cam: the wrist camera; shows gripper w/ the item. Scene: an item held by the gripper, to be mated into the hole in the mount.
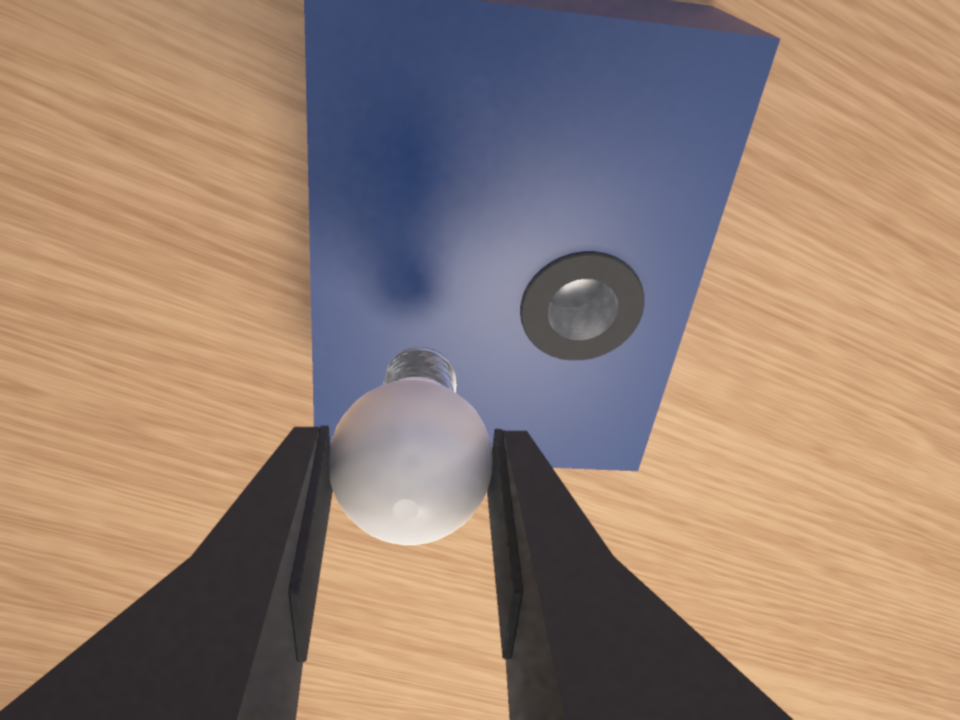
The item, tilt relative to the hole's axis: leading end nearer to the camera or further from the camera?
Further
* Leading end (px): [420, 377]
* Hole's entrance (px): [582, 310]
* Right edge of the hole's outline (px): [618, 304]
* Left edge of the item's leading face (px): [387, 382]
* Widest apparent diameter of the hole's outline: 71 px
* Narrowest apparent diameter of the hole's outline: 59 px
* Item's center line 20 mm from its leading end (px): [415, 429]
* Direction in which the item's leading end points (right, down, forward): [-0.03, -0.41, 0.91]
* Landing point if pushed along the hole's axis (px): [421, 331]
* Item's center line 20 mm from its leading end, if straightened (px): [419, 445]
